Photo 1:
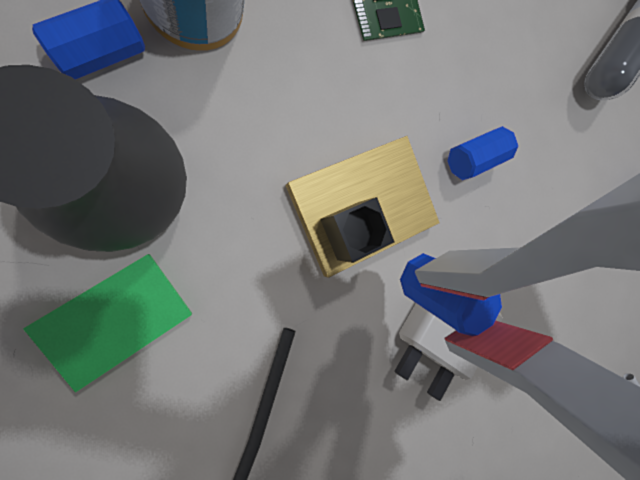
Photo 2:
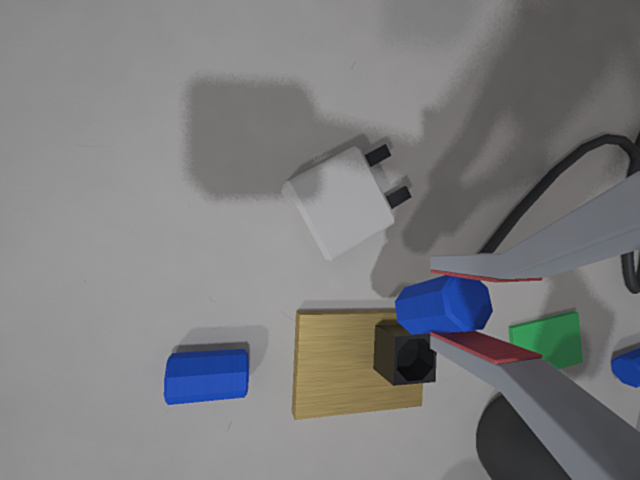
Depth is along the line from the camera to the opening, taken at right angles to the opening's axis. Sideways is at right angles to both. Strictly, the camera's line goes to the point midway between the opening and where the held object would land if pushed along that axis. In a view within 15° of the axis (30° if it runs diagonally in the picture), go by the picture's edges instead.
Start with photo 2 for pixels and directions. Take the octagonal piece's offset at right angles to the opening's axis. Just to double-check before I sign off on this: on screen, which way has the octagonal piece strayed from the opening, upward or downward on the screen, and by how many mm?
Upward, 17.7 mm

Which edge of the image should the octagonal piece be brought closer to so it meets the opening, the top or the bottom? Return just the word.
bottom

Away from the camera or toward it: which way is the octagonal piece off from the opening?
toward

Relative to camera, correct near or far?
Far

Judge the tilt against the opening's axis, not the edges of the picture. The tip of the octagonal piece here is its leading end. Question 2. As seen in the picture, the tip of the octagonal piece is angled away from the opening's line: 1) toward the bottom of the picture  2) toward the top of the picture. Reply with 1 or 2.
1

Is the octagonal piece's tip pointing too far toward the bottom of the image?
Yes
